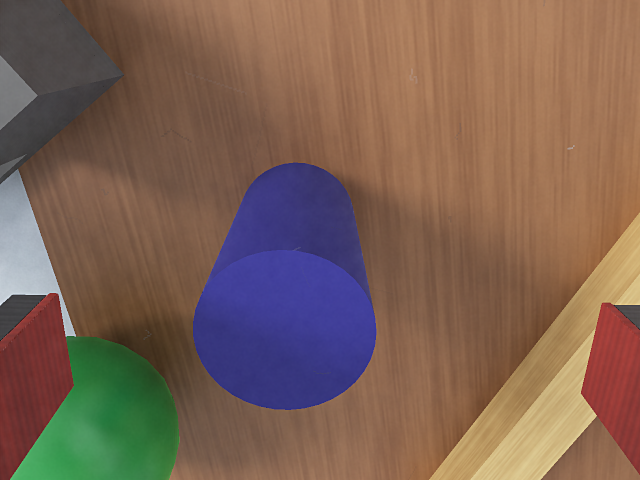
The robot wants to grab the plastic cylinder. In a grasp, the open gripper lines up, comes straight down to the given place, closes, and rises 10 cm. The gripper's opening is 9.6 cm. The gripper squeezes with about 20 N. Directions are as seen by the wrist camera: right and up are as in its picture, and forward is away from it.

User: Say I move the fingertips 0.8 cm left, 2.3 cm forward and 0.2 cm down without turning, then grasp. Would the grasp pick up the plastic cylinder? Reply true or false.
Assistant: true

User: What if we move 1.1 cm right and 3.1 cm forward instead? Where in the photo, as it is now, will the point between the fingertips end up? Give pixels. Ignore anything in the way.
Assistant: [373, 319]

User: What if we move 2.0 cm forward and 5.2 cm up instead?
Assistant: [328, 90]

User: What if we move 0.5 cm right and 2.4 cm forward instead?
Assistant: [350, 324]

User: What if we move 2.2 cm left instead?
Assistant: [210, 344]

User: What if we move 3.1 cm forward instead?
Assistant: [327, 319]

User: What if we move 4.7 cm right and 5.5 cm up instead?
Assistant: [585, 45]
